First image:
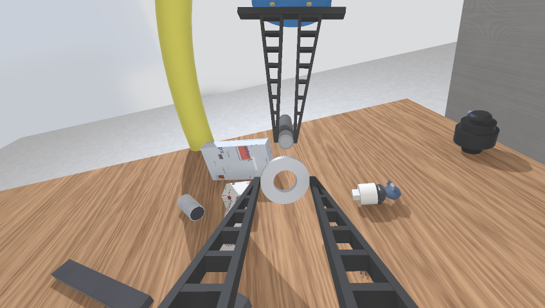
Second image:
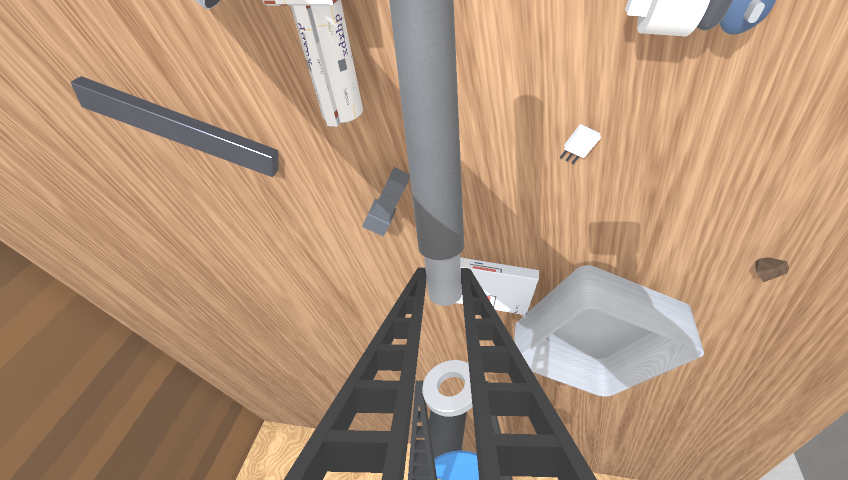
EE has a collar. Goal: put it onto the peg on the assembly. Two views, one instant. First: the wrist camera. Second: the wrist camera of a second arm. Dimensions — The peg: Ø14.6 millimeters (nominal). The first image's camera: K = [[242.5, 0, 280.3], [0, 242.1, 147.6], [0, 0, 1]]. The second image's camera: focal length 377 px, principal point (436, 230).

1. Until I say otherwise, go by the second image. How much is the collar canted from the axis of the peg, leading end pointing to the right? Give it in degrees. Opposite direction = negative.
-9
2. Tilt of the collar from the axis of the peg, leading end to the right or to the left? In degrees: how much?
9 deg left
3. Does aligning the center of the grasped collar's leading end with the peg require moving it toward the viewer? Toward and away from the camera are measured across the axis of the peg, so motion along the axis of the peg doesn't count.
yes
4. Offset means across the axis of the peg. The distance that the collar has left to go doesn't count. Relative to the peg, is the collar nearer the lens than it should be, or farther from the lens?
Farther
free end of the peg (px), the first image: (285, 142)
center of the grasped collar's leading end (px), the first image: (284, 178)
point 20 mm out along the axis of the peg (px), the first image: (286, 148)
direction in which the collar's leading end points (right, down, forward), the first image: [-0.14, -0.26, 0.96]
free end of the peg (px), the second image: (445, 297)
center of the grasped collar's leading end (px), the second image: (450, 383)
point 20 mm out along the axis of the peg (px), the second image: (448, 330)
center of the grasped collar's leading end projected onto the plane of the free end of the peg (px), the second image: (442, 285)
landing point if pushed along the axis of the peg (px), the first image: (284, 150)
